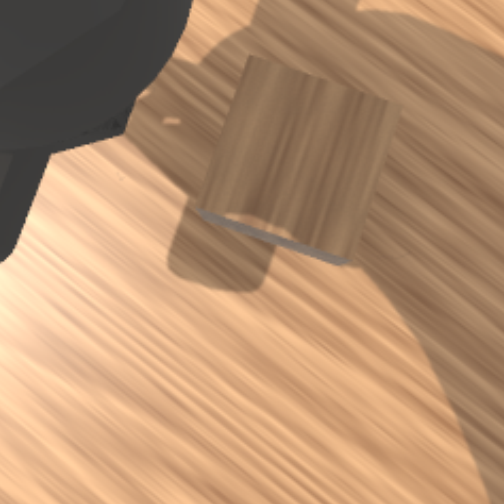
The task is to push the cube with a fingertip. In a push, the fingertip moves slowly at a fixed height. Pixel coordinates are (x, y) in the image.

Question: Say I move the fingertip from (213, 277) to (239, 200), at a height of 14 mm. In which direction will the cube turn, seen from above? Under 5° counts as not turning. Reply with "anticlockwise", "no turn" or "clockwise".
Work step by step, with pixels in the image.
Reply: In the image, it goes mostly up.
The center of mass is at (296, 167). Projected to the push's height, it's at (294, 171).
The push's line passes left of the center of mass.
Pushing up, left of the center of mass, turns it clockwise.
Answer: clockwise
